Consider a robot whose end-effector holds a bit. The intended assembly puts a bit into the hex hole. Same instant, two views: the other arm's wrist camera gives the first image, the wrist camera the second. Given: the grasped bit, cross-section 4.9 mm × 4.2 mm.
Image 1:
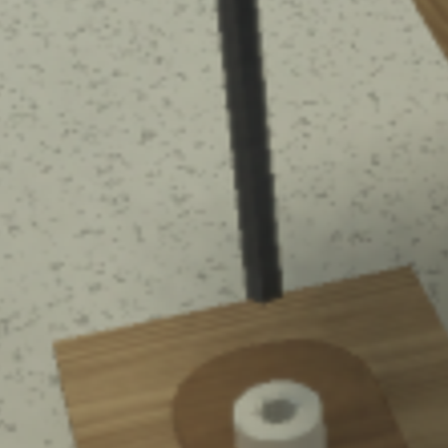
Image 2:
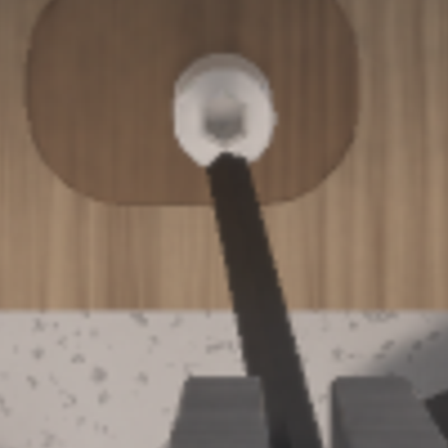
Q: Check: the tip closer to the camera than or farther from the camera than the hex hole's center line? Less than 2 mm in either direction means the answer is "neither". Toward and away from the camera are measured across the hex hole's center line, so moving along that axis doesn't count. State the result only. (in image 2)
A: neither

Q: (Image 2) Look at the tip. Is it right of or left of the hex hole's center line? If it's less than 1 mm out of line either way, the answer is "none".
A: none

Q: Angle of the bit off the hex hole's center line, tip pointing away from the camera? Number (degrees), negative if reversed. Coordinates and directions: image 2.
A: 0

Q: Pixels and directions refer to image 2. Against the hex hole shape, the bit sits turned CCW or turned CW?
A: CCW

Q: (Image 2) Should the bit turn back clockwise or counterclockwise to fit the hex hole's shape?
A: clockwise

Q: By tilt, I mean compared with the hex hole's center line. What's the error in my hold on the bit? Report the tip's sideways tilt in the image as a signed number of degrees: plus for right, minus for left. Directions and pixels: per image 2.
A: -2°

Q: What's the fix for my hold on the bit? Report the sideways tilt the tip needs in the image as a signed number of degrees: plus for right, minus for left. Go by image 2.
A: 2°
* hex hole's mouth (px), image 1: [277, 408]
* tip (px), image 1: [264, 293]
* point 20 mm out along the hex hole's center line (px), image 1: [264, 278]
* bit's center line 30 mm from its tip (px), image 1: [244, 77]
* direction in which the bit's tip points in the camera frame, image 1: [0.05, 0.78, 0.63]
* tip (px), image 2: [229, 173]
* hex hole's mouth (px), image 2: [224, 120]
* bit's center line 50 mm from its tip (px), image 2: [279, 391]
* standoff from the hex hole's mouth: 18 mm
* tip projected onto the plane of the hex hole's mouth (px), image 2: [223, 121]
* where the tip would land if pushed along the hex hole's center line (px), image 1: [276, 407]
